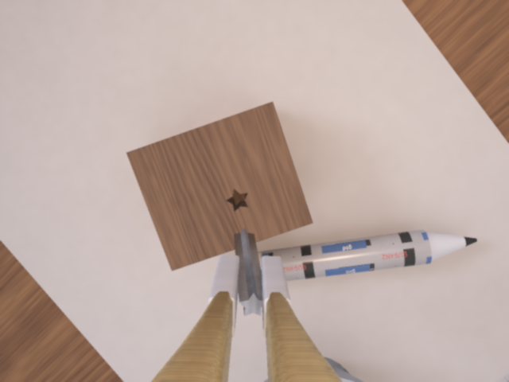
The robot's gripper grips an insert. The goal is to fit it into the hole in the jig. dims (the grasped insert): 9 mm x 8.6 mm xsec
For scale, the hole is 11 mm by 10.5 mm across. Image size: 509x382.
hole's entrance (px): (238, 200)
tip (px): (243, 237)
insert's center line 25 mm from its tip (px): (247, 263)
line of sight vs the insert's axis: 24°
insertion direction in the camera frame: [-0.02, -0.13, 0.99]
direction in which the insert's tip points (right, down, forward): [-0.08, -0.30, 0.95]
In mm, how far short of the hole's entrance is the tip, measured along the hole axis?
Can't tell exactly when looking along the axis: roughly 8 to 29 mm. A look from the side would help.
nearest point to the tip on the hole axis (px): (237, 205)
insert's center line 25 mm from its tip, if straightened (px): (243, 252)
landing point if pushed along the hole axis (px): (244, 229)
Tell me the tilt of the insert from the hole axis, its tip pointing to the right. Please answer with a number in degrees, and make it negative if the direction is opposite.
-4
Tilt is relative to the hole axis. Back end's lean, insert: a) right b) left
a
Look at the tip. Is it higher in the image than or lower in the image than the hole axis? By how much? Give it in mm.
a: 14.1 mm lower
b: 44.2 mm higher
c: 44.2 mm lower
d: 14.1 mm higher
a
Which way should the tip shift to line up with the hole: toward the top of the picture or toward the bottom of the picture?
up
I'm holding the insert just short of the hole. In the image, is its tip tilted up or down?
Up
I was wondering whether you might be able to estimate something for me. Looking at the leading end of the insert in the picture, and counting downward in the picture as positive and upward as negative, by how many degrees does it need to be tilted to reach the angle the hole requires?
+10°
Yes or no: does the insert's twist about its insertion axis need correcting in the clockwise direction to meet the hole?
No
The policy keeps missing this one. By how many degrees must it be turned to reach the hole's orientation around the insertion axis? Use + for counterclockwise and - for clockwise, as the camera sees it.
20°
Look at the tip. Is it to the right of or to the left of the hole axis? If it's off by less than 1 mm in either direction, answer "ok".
right
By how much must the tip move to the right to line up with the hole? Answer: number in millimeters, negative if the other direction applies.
-2.8
